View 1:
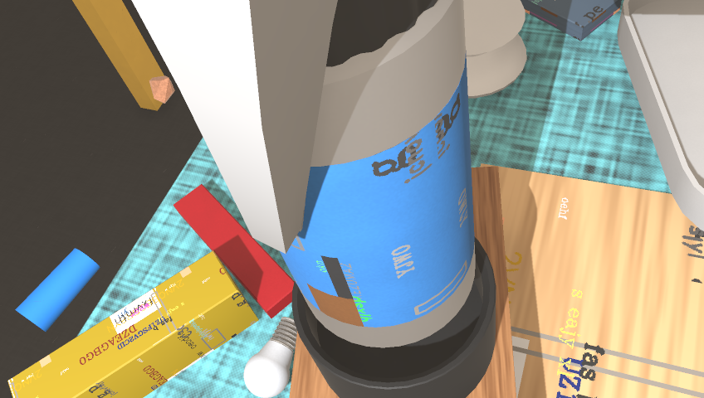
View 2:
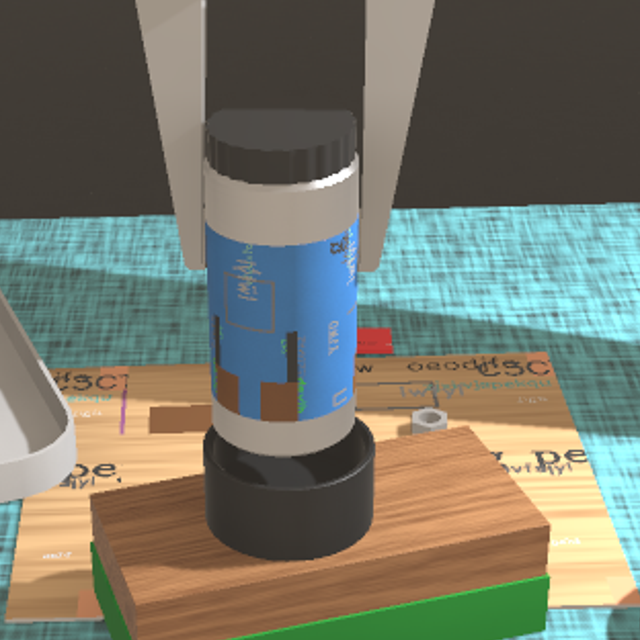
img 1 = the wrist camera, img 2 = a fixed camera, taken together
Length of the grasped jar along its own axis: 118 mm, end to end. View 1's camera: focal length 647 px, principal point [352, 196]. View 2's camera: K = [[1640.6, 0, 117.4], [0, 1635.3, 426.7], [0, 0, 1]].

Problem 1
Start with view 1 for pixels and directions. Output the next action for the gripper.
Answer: Move the grasped jar 1.8 mm toward the viewer. Then guide it straight in.

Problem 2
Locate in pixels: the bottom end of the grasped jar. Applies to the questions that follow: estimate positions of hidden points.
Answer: [387, 267]

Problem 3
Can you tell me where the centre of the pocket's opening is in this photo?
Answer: [391, 287]

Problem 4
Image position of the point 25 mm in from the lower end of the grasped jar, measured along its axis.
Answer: [375, 223]

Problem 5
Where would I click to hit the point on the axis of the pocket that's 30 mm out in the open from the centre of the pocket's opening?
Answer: [377, 238]

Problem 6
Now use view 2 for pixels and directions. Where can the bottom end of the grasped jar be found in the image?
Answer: [283, 421]

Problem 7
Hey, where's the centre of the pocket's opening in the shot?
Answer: [288, 442]

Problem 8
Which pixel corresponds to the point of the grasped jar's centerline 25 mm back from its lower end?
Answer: [282, 363]

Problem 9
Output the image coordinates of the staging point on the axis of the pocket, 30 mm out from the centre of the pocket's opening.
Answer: [287, 373]

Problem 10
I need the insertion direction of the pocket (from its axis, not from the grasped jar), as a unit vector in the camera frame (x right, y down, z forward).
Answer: [0.06, 0.85, 0.52]

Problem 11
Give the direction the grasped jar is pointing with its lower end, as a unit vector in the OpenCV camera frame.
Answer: [0.06, 0.85, 0.52]

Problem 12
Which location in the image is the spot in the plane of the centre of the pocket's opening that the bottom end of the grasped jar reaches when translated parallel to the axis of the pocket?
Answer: [283, 443]

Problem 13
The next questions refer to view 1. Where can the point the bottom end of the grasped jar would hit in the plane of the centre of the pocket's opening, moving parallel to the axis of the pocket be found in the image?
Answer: [391, 282]
